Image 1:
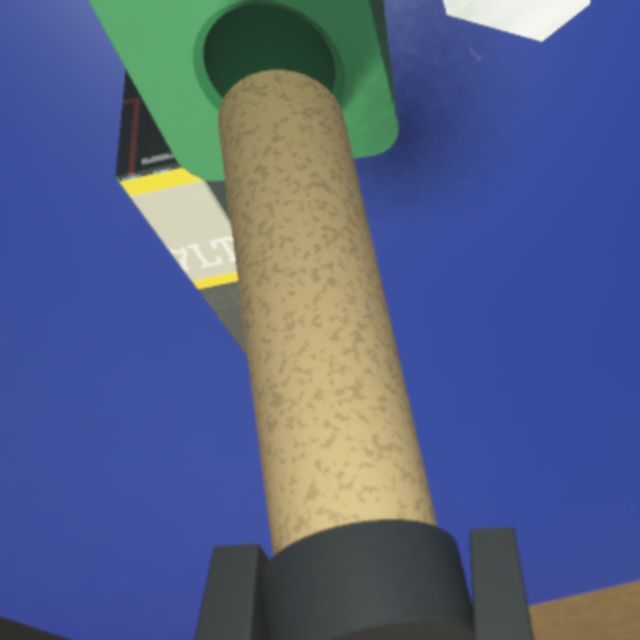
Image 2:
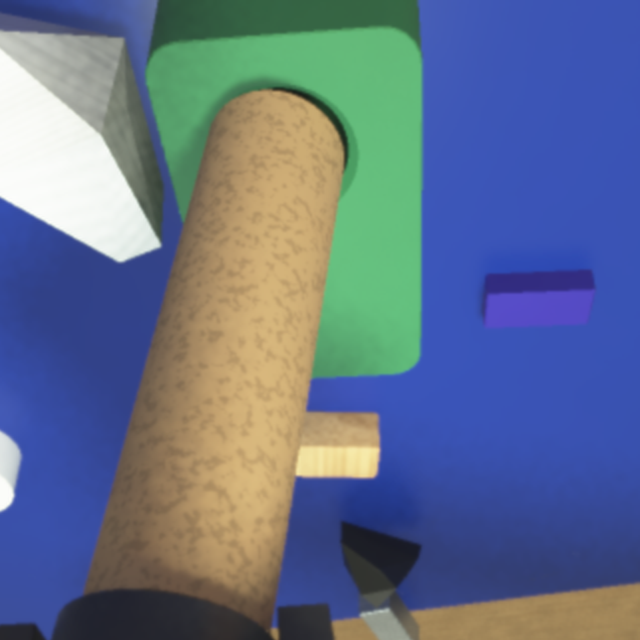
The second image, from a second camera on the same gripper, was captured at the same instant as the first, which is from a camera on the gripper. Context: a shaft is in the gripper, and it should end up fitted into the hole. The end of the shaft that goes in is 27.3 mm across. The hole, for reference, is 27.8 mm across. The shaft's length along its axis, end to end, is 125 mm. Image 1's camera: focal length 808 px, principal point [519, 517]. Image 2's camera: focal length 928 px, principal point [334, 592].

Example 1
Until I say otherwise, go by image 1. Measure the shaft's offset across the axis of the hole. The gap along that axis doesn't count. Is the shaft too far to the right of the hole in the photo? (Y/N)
Y

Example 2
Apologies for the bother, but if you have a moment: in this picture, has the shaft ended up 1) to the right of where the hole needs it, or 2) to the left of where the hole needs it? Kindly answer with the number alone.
1

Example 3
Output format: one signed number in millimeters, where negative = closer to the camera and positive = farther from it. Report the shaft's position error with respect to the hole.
6.3

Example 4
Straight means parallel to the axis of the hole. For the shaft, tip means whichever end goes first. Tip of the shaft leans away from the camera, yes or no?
Yes

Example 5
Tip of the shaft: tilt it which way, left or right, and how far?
5° to the right
